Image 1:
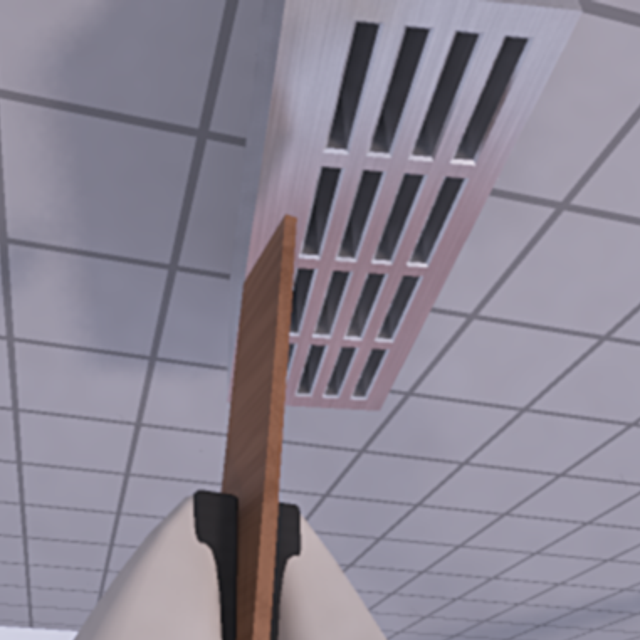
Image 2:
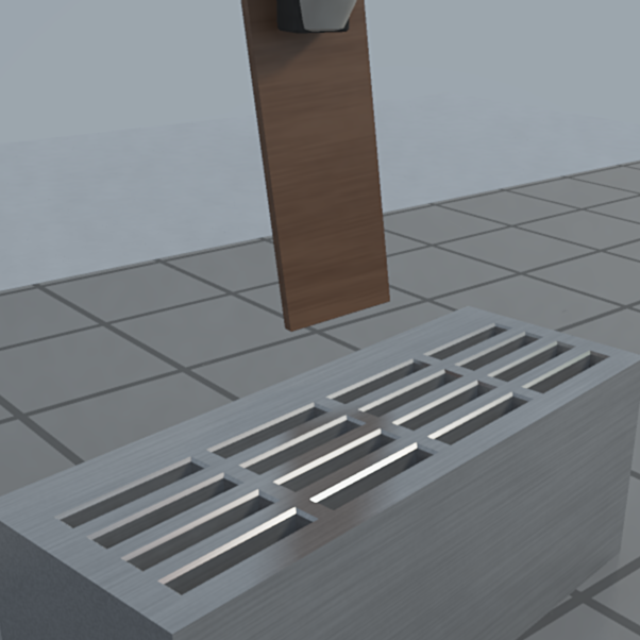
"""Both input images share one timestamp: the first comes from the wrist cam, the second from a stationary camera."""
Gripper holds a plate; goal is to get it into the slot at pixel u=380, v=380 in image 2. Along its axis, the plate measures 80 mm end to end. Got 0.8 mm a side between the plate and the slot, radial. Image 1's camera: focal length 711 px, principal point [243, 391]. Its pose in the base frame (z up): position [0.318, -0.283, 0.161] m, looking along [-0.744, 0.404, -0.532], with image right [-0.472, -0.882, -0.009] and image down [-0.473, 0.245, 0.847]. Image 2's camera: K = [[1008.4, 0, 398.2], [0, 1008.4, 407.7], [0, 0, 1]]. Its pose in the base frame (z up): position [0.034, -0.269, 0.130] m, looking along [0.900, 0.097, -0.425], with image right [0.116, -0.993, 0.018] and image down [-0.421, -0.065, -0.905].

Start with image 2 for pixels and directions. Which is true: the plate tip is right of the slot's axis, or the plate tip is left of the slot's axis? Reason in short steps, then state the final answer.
Tip at [339, 315], slot at [380, 380]
Gap along the axis ≈ 11.0 mm
Pushed straight in, it lands at [339, 365]
Its miss has a component of 41.6 px left
Scale that way ≈ 4.96 px/mm
Offset = 41.6 / 4.96 = 8.4 mm
Final answer: left
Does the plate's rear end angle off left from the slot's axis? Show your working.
Tip at [339, 315]
50 mm back along its center line: [310, 52]
If it were straight, that would be at [336, 51]
The difference has a component of 26.8 px left
At about 5.6 px/mm, that's 26.8 / 5.6 = 4.8 mm
Its rear end leans asin(4.8 / 50) = 6° that way, so its tip points right
Final answer: yes
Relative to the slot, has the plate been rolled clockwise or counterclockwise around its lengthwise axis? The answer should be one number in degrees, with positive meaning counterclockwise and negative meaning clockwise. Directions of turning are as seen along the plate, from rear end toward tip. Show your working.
Across its tip, its midline runs from [288, 330] to [387, 300]
Matched to the slot, that would run from [297, 334] to [377, 297]
So it's rolled about 14° clockwise
Final answer: -14
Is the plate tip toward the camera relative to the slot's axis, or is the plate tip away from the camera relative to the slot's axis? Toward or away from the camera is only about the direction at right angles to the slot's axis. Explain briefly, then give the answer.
Image 2: tip at [339, 315], slot at [380, 380]
Image 1: tip at [268, 251], slot at [320, 216]
Let g be the gap along the axis, d the offset away from image 2's camera, and s the offset to the right in image 2
s ≈ -8.4 mm
In image 2 it looks 12.9 mm out along the axis: 0.92 g + 0.4 d + 0.01 s = 12.9
In image 1 it looks 6.0 mm out along the axis: 0.7 g - 0.63 d - 0.34 s = 6.0
Solving: g = 11.0 mm, d = 7.2 mm
Final answer: away
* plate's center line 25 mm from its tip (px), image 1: [259, 356]
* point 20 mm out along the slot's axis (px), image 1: [325, 289]
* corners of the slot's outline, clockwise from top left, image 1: [322, 168], [341, 170], [318, 257], [301, 256]
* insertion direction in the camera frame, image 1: [0.01, -0.85, 0.53]
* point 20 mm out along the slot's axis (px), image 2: [382, 283]
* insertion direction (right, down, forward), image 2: [-0.02, 0.90, 0.43]
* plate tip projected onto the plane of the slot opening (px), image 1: [268, 213]
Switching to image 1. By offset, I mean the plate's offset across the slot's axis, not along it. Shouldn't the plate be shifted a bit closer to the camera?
No
